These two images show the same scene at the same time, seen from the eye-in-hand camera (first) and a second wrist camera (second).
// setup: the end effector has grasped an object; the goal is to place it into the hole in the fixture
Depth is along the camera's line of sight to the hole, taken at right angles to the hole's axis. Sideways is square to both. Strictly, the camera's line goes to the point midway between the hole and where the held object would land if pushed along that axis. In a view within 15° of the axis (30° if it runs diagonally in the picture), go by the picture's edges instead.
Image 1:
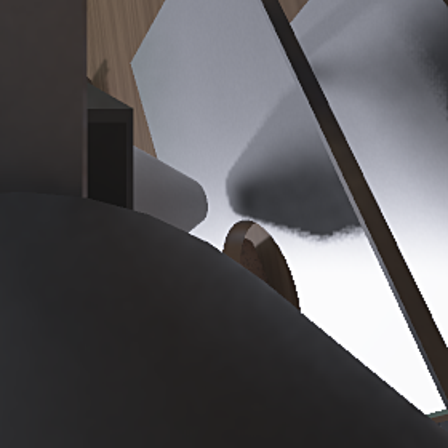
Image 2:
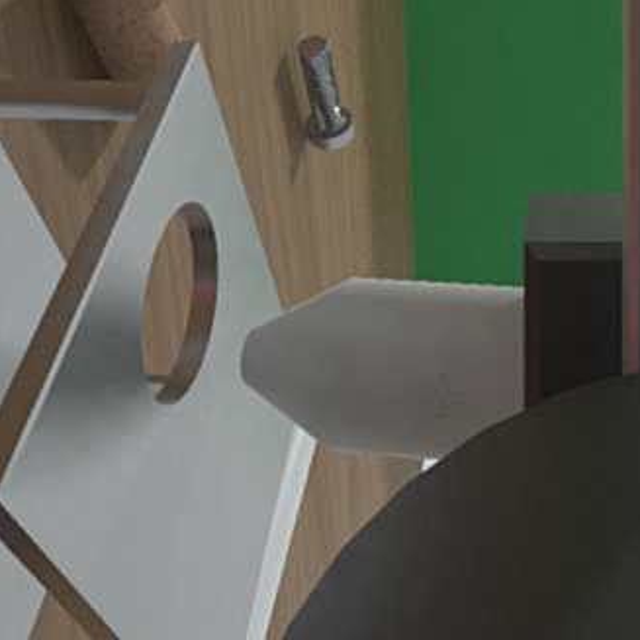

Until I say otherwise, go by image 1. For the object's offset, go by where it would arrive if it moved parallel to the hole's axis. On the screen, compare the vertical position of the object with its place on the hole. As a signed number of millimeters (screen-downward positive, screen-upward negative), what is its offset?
-15.8 mm

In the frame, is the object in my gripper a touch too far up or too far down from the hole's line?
up

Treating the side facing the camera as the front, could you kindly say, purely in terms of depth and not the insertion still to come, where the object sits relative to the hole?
Behind it

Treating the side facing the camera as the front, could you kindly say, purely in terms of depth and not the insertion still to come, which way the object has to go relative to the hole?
Toward the front

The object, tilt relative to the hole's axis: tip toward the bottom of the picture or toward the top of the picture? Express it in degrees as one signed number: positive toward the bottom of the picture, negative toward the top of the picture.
-3

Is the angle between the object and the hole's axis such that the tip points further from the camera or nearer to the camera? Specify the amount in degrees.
Further, 7 degrees

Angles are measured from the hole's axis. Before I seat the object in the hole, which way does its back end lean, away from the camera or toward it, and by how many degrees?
Toward the camera, by 7 degrees.

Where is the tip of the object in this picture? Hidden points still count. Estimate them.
x=195, y=200

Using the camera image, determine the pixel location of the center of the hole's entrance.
x=257, y=294

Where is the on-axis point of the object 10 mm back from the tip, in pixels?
x=147, y=202

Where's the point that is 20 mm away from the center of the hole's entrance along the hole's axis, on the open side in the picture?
x=144, y=292

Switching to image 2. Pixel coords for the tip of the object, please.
x=253, y=355

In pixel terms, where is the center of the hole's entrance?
x=183, y=300

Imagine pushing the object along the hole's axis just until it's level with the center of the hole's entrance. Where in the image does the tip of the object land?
x=221, y=354

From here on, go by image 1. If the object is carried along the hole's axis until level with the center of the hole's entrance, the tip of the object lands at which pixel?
x=218, y=201
